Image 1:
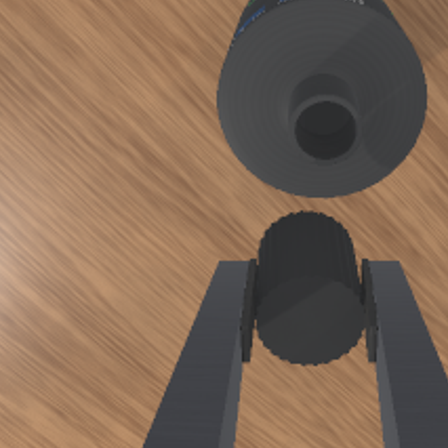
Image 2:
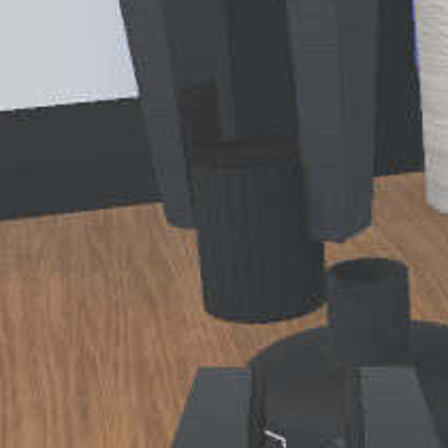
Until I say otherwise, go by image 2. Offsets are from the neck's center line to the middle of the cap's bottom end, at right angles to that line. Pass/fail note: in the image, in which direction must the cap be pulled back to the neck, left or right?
Right
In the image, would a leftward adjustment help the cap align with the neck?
No
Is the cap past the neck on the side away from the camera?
No
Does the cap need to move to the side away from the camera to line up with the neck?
Yes
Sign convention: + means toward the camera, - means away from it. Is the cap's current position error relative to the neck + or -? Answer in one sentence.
The error is +.
